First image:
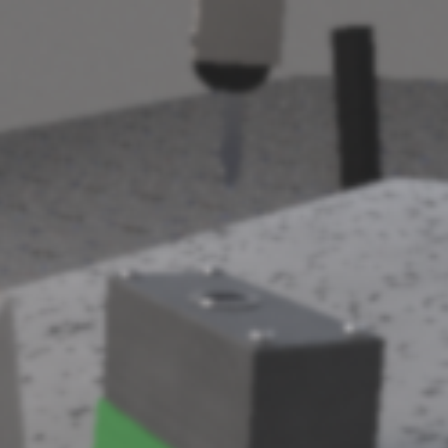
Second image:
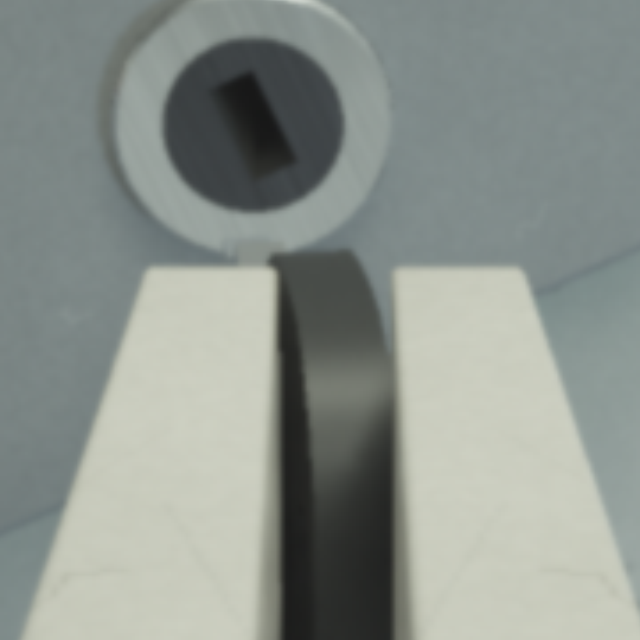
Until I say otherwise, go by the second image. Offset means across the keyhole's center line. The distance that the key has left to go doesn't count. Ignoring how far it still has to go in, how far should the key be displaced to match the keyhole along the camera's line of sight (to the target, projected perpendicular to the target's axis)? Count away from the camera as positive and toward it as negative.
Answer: +1.0 mm
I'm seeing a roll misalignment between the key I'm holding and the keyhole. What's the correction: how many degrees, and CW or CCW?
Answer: 25° CCW
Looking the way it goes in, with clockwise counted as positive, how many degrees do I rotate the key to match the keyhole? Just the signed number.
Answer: -25
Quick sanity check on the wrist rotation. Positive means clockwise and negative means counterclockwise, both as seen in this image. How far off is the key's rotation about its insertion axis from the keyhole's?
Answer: 25°
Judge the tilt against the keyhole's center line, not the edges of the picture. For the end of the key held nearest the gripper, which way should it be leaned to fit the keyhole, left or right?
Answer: left
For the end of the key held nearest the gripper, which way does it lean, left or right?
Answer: right
